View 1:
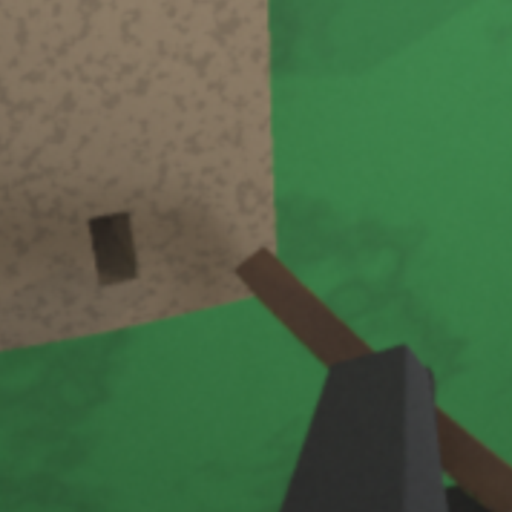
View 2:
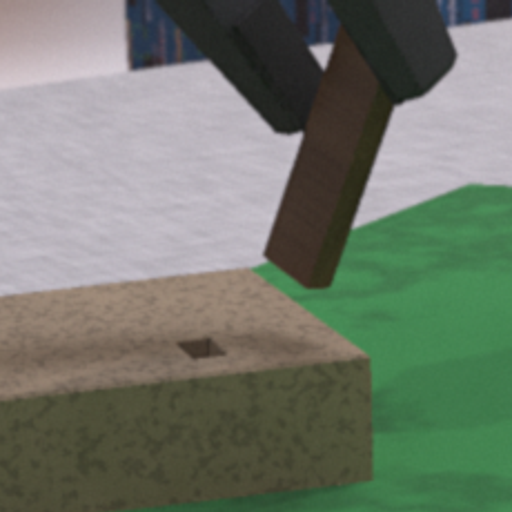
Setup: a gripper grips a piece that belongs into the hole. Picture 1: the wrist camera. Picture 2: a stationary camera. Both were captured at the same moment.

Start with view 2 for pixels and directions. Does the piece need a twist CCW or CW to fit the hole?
It needs a 24° twist CW.
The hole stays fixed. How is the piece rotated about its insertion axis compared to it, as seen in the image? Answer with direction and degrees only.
counterclockwise 24 degrees
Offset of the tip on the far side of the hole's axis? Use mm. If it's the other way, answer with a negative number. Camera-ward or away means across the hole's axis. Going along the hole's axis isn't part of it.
+4.9
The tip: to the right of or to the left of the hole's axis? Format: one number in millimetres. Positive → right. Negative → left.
+17.3
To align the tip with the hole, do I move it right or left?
left
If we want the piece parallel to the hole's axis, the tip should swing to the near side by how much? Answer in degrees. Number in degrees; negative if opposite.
+10
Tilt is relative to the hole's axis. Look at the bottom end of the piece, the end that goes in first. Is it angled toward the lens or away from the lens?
away
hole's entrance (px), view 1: [114, 250]
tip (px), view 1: [259, 271]
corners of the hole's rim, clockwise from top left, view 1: [87, 219], [129, 211], [139, 279], [99, 287]
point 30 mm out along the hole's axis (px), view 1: [185, 390]
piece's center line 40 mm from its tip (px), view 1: [465, 461]
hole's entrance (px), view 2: [201, 348]
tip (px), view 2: [295, 273]
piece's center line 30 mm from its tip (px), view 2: [348, 120]
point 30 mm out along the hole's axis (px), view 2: [194, 185]
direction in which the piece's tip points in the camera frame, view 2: [-0.19, 0.84, 0.51]
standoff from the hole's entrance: 11.9 mm
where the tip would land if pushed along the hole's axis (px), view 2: [297, 336]
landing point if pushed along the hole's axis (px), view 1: [227, 224]
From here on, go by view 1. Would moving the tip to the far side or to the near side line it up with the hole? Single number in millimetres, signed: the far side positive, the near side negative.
-5.0
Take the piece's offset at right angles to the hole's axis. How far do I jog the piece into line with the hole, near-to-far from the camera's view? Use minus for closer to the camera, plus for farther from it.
-5.0 mm
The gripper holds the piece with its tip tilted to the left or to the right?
The tip is tilted to the left.
